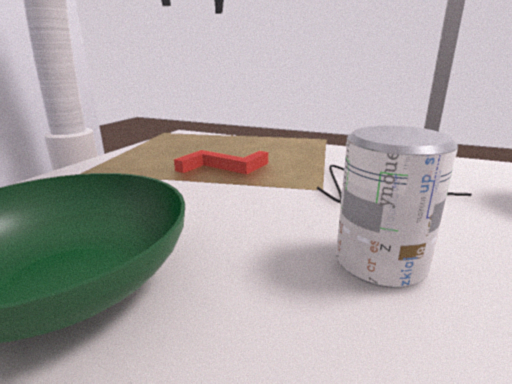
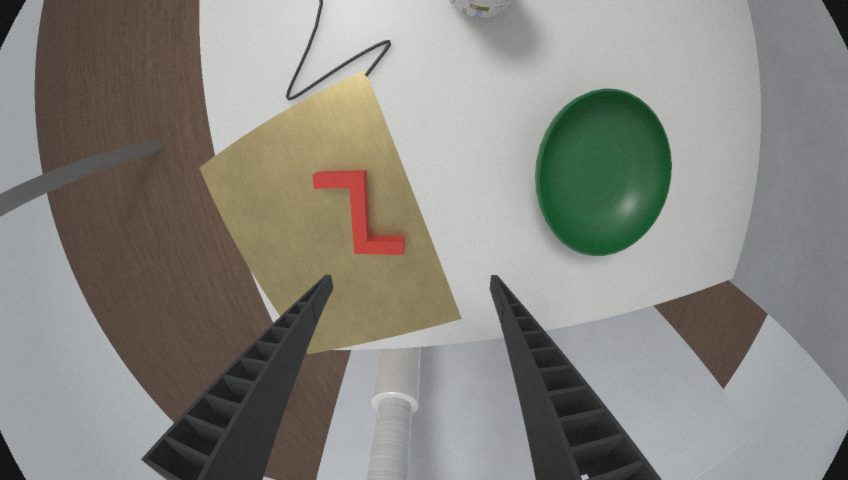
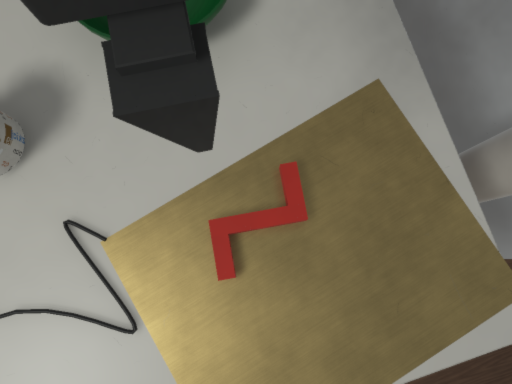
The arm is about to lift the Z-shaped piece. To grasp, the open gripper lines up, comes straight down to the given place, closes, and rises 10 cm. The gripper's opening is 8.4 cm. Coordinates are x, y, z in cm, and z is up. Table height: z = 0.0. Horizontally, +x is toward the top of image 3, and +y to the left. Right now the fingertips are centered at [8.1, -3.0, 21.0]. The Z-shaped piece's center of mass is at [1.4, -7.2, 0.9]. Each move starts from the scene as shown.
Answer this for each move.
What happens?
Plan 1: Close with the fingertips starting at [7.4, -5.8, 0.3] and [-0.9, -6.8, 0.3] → It's held firmly, and lifts cleanly.
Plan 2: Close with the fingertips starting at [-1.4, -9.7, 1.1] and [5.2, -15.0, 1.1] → It slips out as the fingers close.
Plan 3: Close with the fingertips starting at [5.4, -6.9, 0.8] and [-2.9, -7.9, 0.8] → It's held firmly, and lifts cleanly.
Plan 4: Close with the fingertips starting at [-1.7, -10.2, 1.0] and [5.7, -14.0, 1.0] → It slips out as the fingers close.
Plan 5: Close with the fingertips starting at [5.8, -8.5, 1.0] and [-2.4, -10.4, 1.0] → It's held firmly, and lifts cleanly.
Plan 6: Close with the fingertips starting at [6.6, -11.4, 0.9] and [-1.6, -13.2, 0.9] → A finger hits the Z-shaped piece on the way in.
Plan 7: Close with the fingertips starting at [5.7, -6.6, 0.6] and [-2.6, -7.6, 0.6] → It's held firmly, and lifts cleanly.
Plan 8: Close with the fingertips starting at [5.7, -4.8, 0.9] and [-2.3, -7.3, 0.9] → It's held firmly, and lifts cleanly.
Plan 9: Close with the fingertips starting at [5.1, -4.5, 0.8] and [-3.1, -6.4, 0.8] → It's held firmly, and lifts cleanly.
